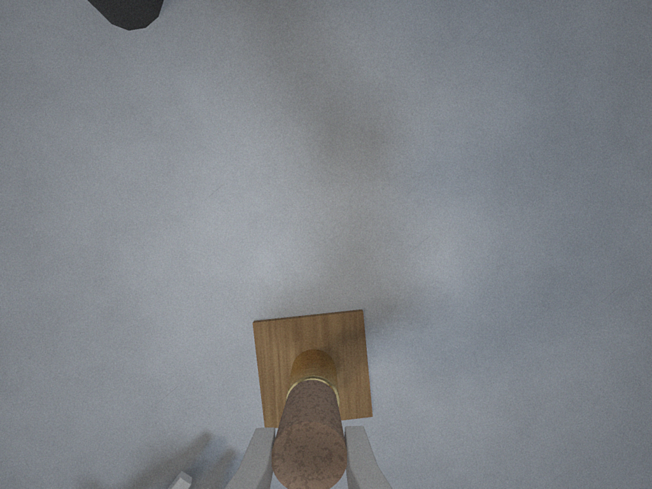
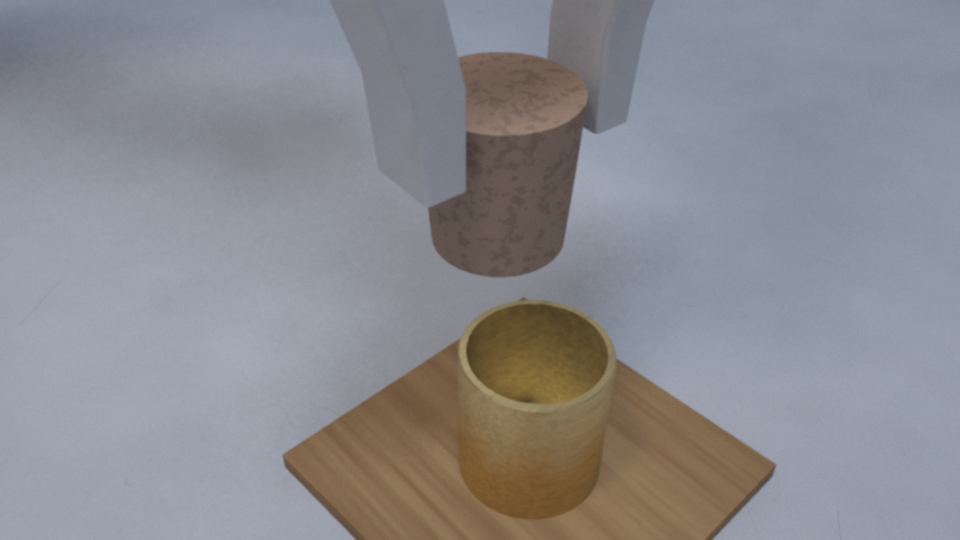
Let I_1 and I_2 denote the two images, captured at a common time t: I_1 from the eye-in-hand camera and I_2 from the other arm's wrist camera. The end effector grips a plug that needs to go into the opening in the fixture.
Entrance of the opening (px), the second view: (537, 350)
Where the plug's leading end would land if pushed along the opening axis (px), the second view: (495, 315)
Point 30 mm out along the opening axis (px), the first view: (311, 438)
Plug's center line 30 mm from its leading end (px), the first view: (309, 449)
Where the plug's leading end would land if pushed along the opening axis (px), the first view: (312, 380)
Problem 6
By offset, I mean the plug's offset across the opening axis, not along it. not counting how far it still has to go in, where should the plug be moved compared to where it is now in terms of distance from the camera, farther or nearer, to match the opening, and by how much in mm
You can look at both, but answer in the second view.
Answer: nearer, 11 mm
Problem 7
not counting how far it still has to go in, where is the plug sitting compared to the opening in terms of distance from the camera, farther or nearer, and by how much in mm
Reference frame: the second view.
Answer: farther, 11 mm
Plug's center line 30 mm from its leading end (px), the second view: (501, 111)
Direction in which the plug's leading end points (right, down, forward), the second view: [-0.01, 0.77, 0.64]
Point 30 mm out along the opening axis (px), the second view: (544, 244)
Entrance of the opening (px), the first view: (312, 402)
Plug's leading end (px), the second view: (497, 234)
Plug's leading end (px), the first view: (311, 404)
